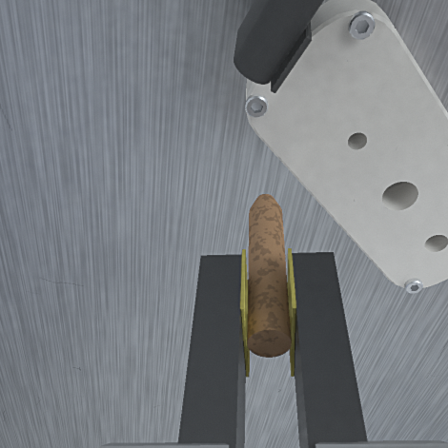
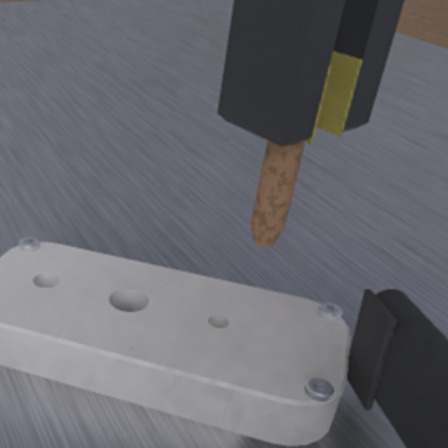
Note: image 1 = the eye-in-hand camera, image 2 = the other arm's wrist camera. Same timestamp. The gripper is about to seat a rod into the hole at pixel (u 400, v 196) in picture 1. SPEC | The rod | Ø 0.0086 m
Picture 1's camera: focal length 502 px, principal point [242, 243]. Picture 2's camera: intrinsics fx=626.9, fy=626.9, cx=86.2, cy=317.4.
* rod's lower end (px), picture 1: [265, 201]
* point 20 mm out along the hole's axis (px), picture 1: [417, 241]
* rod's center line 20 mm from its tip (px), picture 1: [266, 251]
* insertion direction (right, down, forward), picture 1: [0.02, -0.65, 0.76]
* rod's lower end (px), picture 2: [263, 242]
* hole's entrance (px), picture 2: [128, 300]
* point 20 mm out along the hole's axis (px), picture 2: [134, 230]
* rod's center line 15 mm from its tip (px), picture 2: [275, 190]
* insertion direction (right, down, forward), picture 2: [-0.02, 0.80, 0.60]
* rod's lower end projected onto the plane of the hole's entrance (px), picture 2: [257, 270]
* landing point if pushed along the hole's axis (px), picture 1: [264, 183]
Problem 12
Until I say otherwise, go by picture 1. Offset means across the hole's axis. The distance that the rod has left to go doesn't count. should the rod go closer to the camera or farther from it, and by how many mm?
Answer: farther from the camera, 14.6 mm
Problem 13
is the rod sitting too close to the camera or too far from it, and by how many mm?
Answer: too close to the camera, 14.6 mm
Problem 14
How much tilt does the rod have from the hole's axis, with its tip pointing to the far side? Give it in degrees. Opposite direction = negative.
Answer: 0.0
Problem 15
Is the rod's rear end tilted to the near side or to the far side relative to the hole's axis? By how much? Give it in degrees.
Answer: 0.0°
